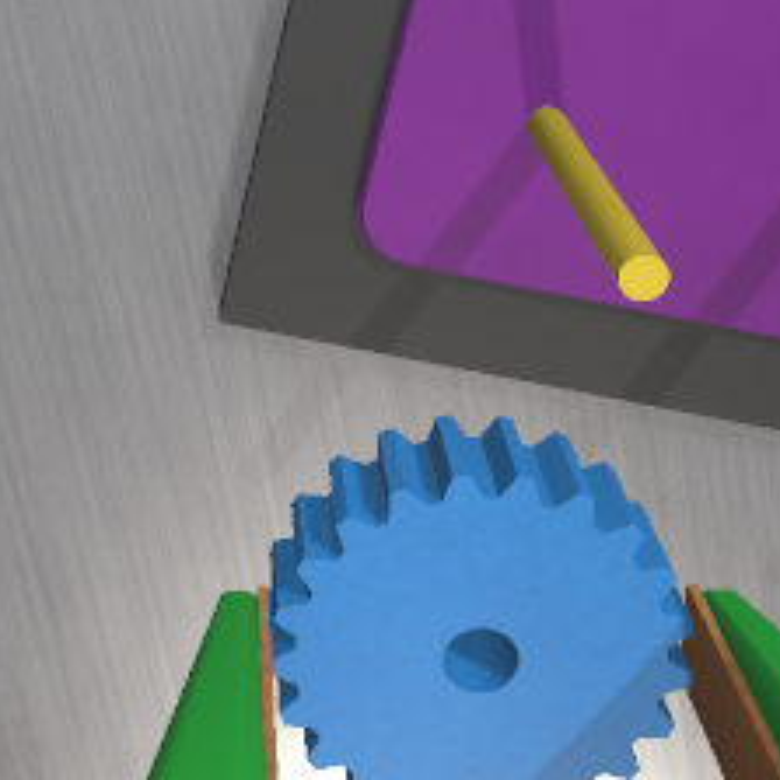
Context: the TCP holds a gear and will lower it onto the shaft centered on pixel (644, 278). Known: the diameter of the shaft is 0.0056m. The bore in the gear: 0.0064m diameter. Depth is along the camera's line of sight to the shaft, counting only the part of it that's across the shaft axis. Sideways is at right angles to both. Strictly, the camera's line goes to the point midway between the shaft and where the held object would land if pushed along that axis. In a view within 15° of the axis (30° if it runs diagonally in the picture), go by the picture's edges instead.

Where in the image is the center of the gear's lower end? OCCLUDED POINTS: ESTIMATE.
(462, 589)
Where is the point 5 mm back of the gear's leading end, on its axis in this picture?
(472, 629)
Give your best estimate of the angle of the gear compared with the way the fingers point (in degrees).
0 degrees
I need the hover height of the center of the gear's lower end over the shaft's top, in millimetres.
33.3 mm
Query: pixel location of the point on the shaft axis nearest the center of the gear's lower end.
(759, 459)
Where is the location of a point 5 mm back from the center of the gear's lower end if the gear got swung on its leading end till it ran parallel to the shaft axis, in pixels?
(473, 630)
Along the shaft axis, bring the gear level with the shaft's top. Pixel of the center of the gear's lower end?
(411, 386)
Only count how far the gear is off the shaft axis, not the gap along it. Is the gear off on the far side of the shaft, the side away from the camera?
Yes
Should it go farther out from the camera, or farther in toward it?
Farther in toward the camera, 2.3 mm.
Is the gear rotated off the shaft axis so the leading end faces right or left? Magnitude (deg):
0 degrees
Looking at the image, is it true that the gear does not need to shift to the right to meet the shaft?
No
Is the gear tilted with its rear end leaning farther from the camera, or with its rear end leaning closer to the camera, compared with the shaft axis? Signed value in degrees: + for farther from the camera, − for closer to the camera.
0
